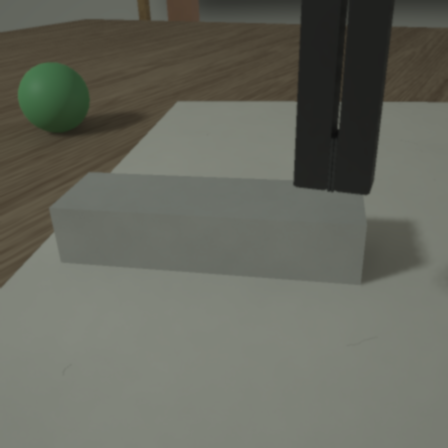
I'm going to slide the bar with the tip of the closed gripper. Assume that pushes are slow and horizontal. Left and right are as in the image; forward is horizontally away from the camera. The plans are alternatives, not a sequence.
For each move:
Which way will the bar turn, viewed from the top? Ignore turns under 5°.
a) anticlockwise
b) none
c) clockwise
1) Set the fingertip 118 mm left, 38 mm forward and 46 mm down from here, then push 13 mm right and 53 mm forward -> c
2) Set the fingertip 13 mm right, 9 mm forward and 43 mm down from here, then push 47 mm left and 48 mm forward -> a
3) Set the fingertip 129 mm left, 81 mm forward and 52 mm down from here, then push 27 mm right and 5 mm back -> b
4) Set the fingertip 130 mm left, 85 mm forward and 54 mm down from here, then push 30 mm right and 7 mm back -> b
